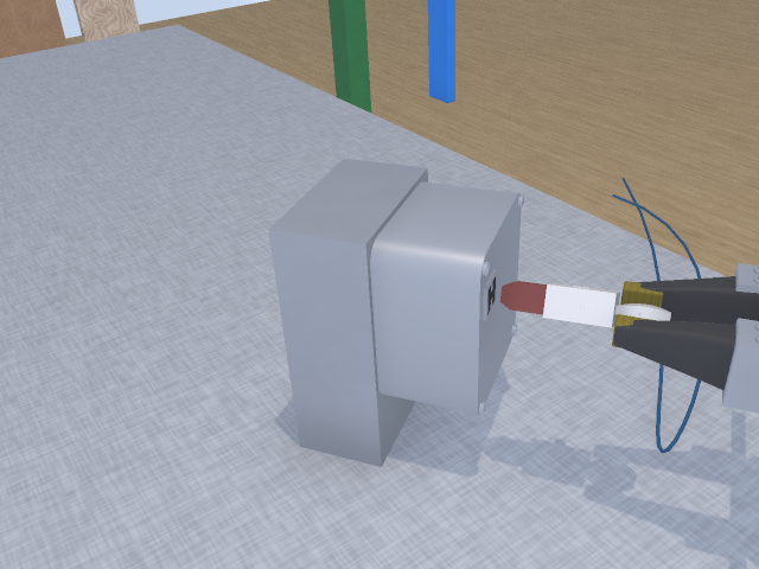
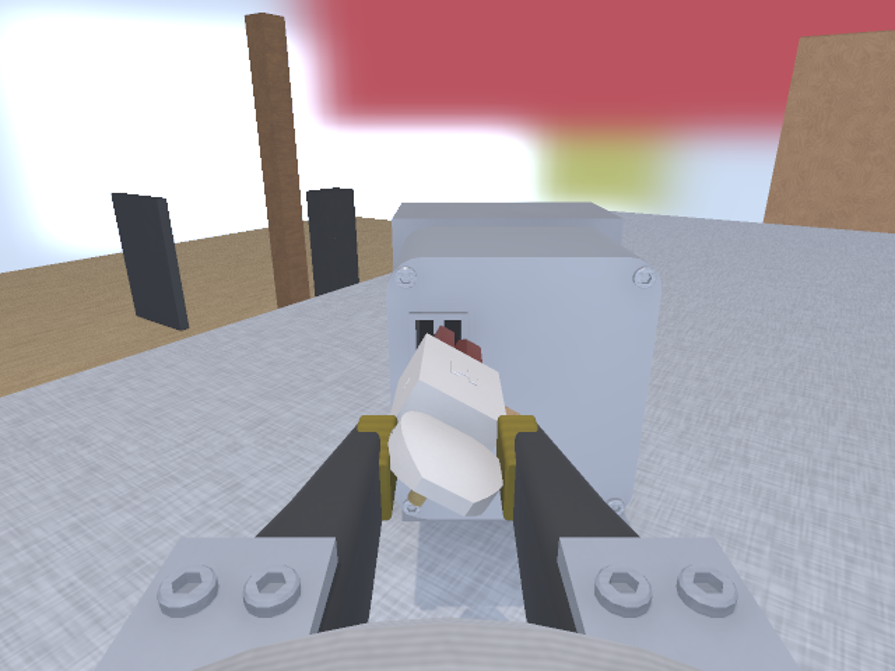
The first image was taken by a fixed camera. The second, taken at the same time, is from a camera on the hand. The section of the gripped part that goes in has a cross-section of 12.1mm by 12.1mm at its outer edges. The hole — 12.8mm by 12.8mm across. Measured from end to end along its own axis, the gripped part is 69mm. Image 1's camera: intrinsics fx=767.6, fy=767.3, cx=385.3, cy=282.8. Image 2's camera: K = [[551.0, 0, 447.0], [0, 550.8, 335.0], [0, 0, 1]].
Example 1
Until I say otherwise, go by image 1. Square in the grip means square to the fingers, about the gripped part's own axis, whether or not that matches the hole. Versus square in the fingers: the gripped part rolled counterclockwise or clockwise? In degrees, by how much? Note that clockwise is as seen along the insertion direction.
30 deg clockwise
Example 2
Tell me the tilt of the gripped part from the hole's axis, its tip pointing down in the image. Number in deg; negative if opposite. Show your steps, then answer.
Tip at (502, 293)
50 mm back along its center line: (622, 310)
If it were straight, that would be at (622, 312)
The difference has a component of 2.6 px up in the image
At about 2.44 px/mm, that's 2.6 / 2.44 = 1.1 mm
Its back end leans asin(1.1 / 50) = 1° that way, so its tip points down in the image
Final answer: +1
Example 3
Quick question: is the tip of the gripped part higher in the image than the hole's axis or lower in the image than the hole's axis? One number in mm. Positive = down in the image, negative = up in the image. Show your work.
Tip at (502, 293), hole at (491, 295)
Gap along the axis ≈ 4.1 mm
Pushed straight in, it lands at (493, 292)
Its miss has a component of 3.2 px up in the image
Scale that way ≈ 2.31 px/mm
Offset = 3.2 / 2.31 = 1.4 mm
Final answer: -1.4
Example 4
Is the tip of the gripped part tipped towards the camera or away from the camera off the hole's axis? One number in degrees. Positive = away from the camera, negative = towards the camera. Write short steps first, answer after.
If it were straight, the gripped part would be seen about 79° from end-on
It's seen about 78° from end-on
Its back end leans 79 - 78 = 1° towards the camera, so its tip points away from the camera
Final answer: +1
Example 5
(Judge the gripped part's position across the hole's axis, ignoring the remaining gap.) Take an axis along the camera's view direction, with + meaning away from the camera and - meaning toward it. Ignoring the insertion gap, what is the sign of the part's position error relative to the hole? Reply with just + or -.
+
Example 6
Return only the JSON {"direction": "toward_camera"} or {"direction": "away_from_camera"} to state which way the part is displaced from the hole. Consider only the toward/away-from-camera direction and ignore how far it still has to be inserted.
{"direction": "away_from_camera"}
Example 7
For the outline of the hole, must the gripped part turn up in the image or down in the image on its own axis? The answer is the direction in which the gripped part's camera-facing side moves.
Down
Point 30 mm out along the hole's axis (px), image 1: (561, 306)
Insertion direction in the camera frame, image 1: [-0.93, -0.15, 0.33]
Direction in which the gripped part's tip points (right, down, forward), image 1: [-0.92, -0.13, 0.36]
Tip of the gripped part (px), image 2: (449, 347)
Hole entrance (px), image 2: (438, 341)
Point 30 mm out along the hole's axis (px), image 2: (436, 388)
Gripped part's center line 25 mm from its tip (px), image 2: (448, 384)
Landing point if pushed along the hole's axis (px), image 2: (449, 342)
